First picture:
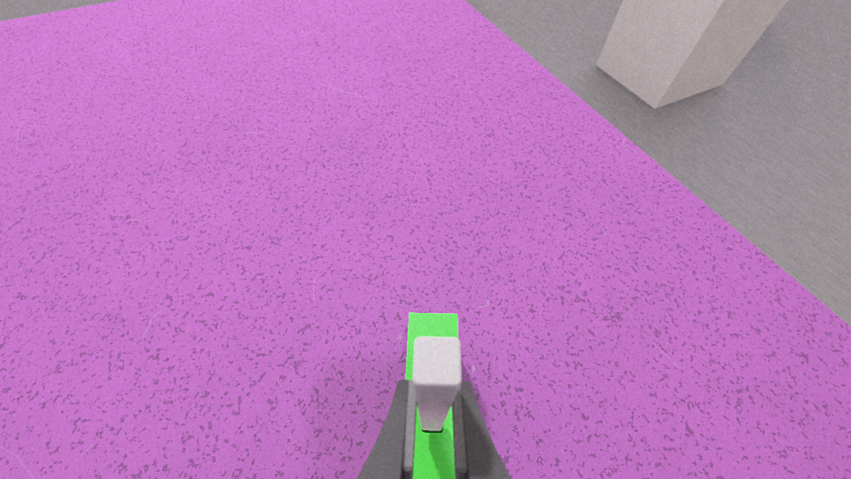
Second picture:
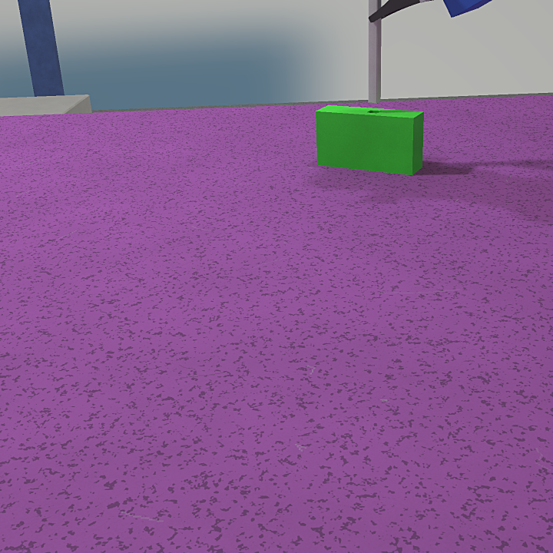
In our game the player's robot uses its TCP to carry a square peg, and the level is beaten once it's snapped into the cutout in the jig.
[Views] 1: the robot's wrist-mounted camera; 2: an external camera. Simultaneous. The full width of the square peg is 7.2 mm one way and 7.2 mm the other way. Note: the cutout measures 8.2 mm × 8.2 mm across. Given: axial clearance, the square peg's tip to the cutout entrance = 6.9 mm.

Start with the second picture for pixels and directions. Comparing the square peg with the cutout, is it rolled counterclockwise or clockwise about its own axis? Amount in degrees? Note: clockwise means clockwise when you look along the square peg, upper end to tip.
0°
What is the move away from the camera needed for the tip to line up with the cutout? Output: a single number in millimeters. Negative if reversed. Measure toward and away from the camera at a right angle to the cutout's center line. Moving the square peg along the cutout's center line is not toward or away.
0
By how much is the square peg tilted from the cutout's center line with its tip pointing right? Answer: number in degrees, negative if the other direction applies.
0
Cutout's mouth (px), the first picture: (432, 420)
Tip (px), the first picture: (431, 418)
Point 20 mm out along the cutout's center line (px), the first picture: (433, 413)
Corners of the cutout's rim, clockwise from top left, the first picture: (421, 407), (443, 408), (443, 433), (421, 432)
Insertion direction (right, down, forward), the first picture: [0.01, 0.55, 0.84]
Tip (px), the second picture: (374, 102)
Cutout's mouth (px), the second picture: (374, 111)
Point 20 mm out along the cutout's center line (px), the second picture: (374, 83)
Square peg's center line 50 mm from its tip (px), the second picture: (374, 28)
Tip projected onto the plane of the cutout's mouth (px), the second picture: (374, 111)
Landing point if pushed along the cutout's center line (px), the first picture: (431, 420)
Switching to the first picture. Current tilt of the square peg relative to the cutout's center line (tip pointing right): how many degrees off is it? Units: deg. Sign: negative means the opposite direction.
0
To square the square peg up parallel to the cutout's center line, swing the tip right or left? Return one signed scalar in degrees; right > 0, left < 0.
0
